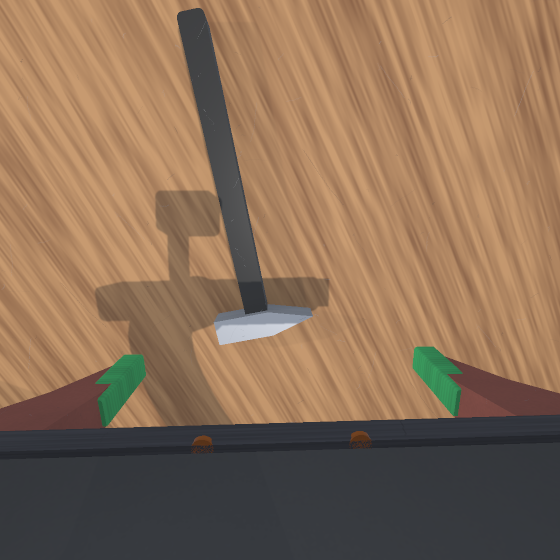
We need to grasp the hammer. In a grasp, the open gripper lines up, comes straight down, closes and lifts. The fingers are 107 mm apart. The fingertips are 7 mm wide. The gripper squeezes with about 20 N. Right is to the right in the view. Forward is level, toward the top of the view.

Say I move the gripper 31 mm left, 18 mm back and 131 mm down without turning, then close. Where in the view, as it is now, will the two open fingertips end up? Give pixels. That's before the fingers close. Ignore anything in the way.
(177, 303) and (304, 300)

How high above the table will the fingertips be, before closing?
8 mm

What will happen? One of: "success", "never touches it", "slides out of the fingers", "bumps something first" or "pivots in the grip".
success
